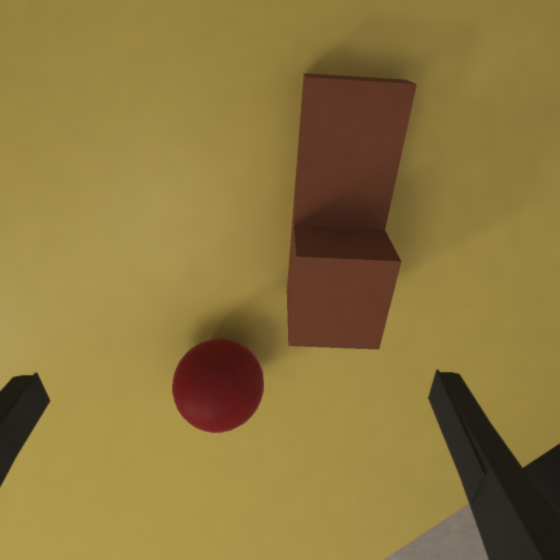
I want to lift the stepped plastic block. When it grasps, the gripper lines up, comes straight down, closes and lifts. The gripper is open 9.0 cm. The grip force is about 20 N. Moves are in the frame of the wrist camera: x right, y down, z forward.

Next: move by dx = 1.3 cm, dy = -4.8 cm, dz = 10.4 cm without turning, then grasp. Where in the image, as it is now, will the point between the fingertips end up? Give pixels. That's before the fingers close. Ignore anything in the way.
[285, 232]

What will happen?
A finger hits the stepped plastic block on the way in.
